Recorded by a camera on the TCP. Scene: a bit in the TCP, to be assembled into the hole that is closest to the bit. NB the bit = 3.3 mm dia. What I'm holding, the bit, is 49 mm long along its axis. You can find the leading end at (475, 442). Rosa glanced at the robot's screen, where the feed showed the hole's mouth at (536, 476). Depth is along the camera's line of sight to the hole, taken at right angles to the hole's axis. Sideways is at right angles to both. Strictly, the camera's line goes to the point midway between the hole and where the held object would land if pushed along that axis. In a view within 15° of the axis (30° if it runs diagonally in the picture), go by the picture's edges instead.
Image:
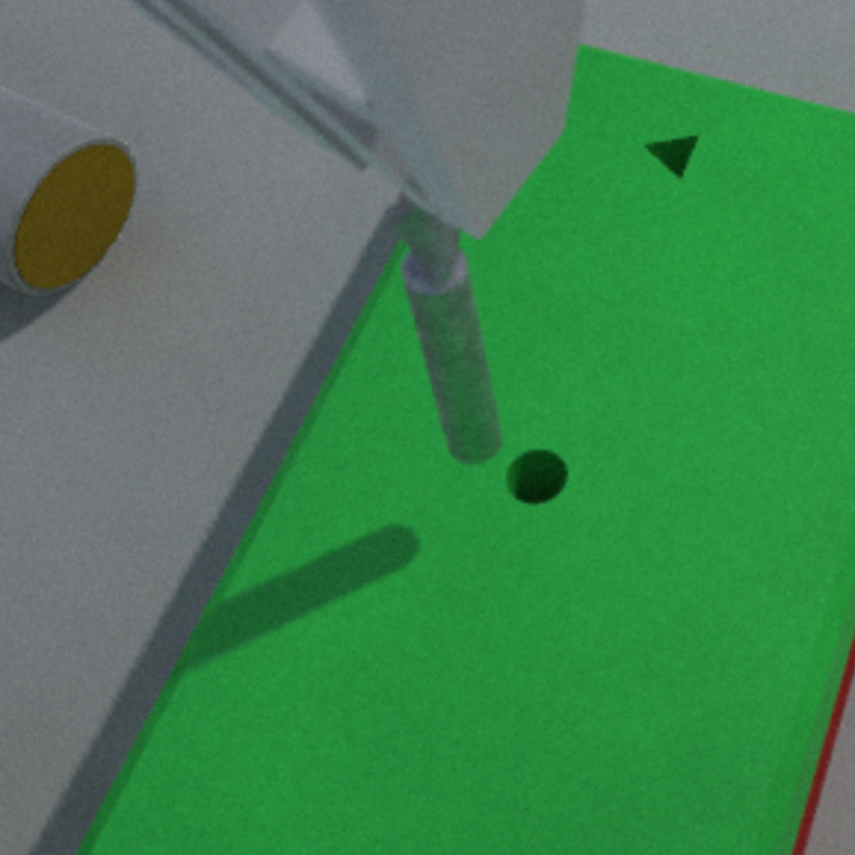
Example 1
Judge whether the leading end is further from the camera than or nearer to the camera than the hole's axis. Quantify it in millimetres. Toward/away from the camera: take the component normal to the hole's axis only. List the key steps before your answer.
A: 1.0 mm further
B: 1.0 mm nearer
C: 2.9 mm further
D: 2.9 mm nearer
Leading end at (475, 442), hole at (536, 476)
Gap along the axis ≈ 9.5 mm
Pushed straight in, it lands at (495, 503)
Its miss has a component of 13.3 px nearer to the camera
Scale that way ≈ 13.36 px/mm
Offset = 13.3 / 13.36 = 1.0 mm
Answer: B

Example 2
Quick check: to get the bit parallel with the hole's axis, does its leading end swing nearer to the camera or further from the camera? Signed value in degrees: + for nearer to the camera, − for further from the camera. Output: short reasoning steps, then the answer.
Leading end at (475, 442)
20 mm back along its center line: (438, 283)
If it were straight, that would be at (422, 279)
The difference has a component of 8.1 px nearer to the camera
At about 15.89 px/mm, that's 8.1 / 15.89 = 0.5 mm
Its tail end leans asin(0.5 / 20) = 1° that way, so its leading end points further from the camera
Answer: 1

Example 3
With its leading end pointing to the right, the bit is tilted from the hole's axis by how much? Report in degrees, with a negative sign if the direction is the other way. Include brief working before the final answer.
Leading end at (475, 442)
20 mm back along its center line: (438, 283)
If it were straight, that would be at (422, 279)
The difference has a component of 14.4 px to the right
At about 19.98 px/mm, that's 14.4 / 19.98 = 0.7 mm
Its tail end leans asin(0.7 / 20) = 2° that way, so its leading end points to the left
Answer: -2

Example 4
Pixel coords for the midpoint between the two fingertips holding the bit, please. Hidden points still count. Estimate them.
(431, 131)
